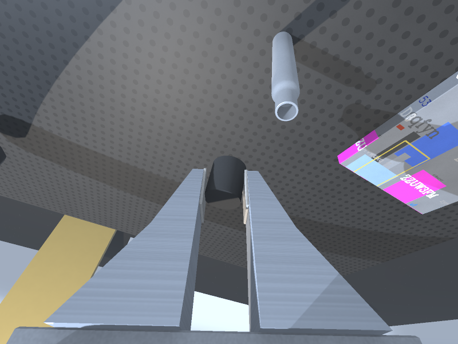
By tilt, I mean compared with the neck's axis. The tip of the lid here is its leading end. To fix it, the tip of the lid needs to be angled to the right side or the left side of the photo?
It needs to be angled to the left side.
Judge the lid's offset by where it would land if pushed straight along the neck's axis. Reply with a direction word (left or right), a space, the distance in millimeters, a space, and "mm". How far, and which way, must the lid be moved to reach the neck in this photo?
right 24.6 mm
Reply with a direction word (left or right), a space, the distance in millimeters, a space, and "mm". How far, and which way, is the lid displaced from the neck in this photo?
left 24.6 mm
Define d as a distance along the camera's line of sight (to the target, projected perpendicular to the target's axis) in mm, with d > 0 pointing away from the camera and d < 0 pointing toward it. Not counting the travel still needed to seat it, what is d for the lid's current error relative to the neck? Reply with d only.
12.9
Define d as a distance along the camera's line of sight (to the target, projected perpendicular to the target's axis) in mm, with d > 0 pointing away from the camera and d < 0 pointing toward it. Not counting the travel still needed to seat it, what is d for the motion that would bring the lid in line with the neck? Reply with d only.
-12.9
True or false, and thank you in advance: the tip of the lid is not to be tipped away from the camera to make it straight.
False
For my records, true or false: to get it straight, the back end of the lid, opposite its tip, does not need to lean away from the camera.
True
